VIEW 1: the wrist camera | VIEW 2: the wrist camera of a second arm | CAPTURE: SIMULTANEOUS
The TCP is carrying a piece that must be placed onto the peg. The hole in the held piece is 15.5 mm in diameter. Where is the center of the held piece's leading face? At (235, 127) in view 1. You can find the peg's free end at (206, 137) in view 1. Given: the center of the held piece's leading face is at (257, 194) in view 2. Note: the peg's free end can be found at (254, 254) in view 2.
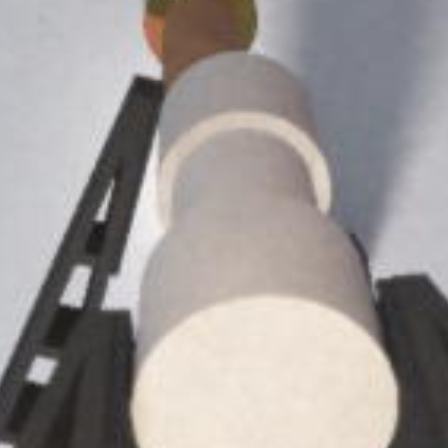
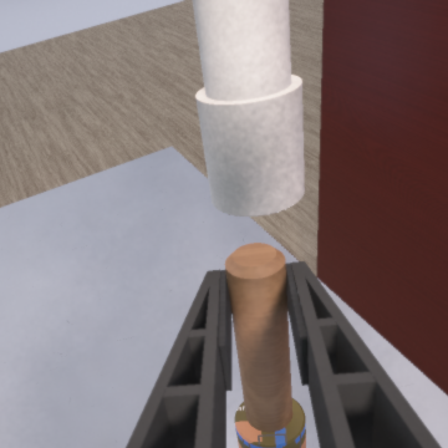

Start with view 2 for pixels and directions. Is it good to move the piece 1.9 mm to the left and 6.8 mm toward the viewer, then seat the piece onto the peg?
Yes. It's already straight, so go ahead.
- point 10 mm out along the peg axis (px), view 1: (208, 163)
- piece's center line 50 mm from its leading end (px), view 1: (252, 300)
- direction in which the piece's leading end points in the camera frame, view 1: [0.03, -0.53, 0.85]
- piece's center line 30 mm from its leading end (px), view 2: (244, 52)
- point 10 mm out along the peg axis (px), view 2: (250, 216)
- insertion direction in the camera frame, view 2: [0.14, 0.79, 0.60]
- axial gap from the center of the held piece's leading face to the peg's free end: 11.7 mm
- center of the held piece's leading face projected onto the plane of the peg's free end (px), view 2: (260, 238)
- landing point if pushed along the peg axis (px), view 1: (232, 98)
